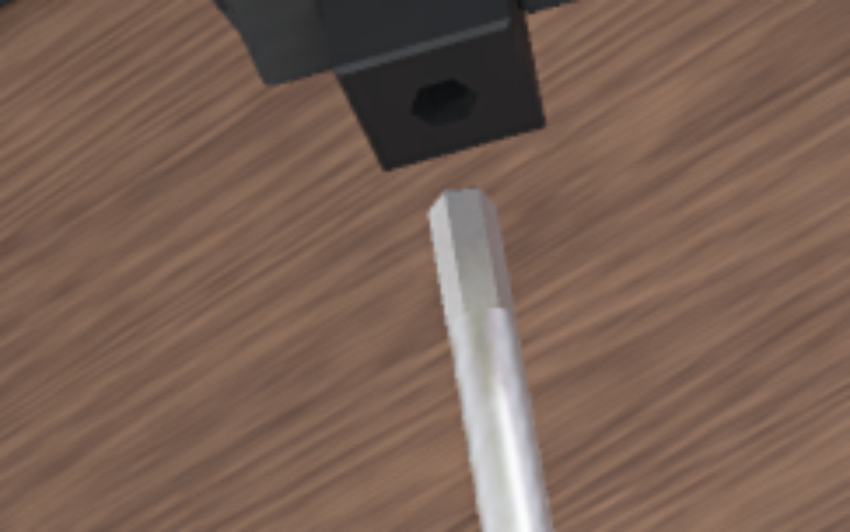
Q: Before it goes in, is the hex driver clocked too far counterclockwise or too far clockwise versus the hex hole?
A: clockwise
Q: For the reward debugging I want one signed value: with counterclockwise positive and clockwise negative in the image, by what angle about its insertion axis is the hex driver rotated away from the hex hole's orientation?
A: -13.3°
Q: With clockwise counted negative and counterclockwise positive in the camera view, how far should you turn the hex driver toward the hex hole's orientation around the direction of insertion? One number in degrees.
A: +13.3°
